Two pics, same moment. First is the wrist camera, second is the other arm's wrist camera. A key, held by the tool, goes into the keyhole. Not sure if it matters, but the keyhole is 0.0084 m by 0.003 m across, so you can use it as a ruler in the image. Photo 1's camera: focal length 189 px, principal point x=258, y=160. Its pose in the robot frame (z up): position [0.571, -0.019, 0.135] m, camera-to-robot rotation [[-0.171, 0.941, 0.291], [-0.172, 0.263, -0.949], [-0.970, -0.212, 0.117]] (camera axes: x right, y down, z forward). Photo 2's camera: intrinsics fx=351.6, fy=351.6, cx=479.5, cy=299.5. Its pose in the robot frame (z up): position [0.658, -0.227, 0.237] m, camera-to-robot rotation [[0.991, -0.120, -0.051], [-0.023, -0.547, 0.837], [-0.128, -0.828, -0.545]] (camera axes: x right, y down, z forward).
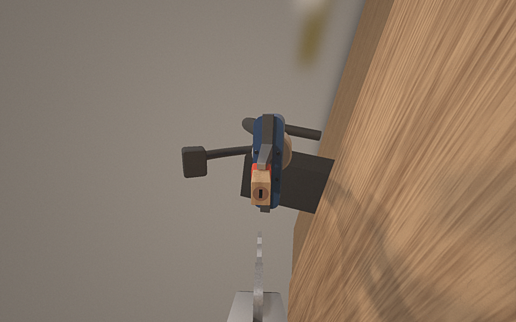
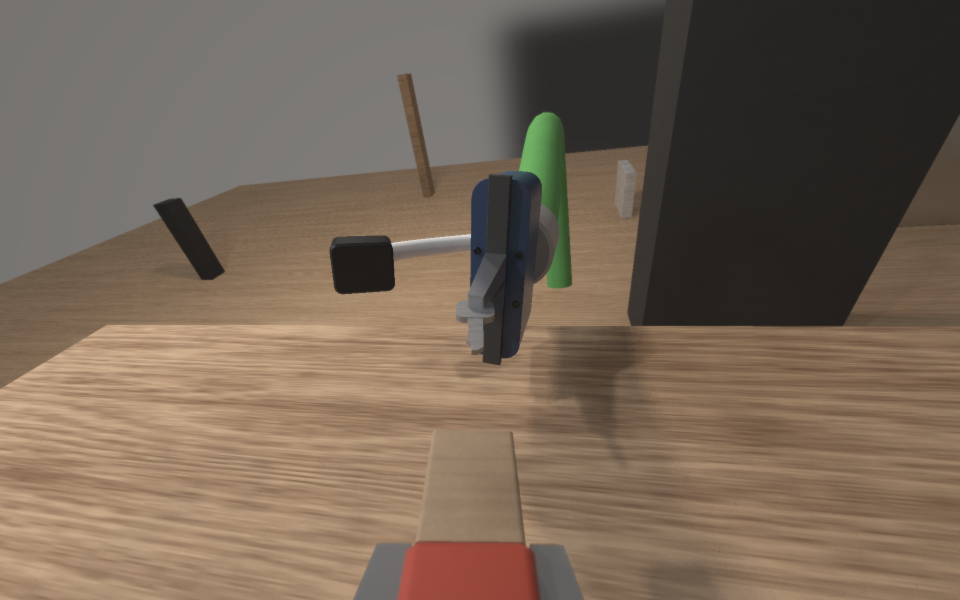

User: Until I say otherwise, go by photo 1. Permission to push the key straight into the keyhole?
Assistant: Yes. It's lined up and straight, so slide it straight in.

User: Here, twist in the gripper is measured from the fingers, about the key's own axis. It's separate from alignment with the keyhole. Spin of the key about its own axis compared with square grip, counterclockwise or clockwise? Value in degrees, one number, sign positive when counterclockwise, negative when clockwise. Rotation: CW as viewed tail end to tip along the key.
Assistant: 0
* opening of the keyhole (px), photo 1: x=260, y=193
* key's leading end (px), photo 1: x=259, y=232
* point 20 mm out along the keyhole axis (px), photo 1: x=260, y=205
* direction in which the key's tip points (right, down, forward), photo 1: [0.02, -0.29, 0.96]
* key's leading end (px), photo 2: x=474, y=352
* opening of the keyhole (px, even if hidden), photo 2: x=472, y=451
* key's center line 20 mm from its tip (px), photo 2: x=474, y=329
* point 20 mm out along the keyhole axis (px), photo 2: x=473, y=403
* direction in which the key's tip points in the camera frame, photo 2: [0.00, 0.42, -0.91]
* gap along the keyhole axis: 51.5 mm
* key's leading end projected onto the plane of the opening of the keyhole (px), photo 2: x=472, y=451
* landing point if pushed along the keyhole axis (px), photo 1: x=260, y=193
